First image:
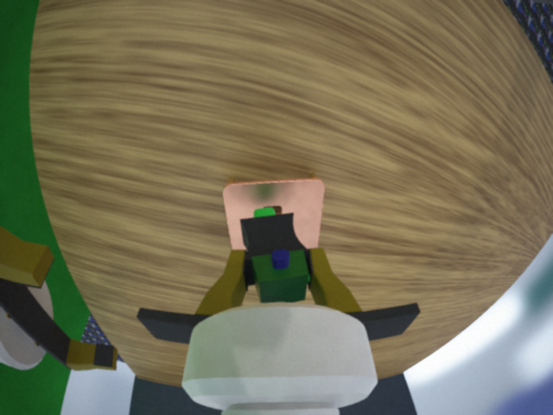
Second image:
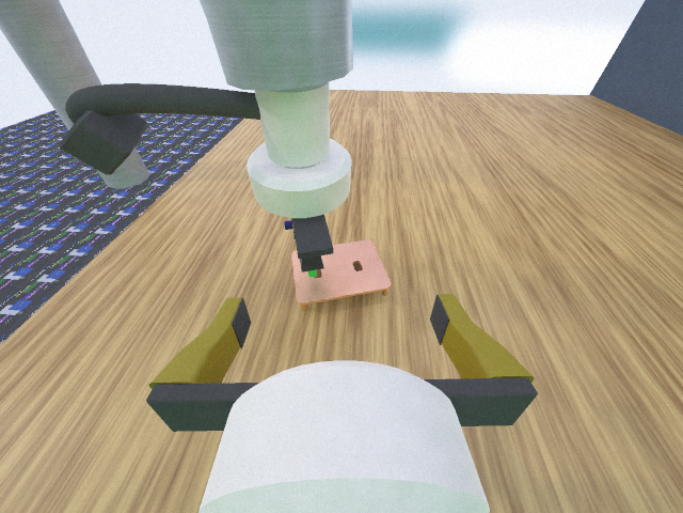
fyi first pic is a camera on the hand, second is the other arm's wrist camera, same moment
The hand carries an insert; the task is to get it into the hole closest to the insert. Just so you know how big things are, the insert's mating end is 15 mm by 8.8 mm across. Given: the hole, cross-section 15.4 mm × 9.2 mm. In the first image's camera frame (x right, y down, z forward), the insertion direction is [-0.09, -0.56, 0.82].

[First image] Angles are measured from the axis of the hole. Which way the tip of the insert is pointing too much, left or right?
It points too much to the left.
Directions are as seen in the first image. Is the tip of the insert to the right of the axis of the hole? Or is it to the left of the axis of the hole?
left
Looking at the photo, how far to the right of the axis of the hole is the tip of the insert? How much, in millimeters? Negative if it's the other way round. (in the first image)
-6.4
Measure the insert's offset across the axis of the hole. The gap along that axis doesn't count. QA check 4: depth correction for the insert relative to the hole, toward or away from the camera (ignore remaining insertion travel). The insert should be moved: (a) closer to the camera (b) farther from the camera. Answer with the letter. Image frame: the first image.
b
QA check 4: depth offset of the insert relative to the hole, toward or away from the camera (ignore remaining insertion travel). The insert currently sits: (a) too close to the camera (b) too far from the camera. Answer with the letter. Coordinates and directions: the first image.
a
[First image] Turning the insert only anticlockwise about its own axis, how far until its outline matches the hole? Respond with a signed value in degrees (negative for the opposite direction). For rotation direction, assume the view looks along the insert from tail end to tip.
0
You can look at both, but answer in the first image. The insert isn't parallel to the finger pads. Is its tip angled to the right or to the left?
left
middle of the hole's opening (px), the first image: (272, 211)
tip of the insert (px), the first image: (263, 212)
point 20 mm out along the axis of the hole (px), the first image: (274, 227)
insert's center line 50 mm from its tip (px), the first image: (276, 264)
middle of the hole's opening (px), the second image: (317, 272)
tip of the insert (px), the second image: (312, 272)
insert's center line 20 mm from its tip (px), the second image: (310, 257)
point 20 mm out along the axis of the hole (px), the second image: (315, 259)
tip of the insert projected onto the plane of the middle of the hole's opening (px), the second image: (312, 278)
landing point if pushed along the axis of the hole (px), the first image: (263, 205)
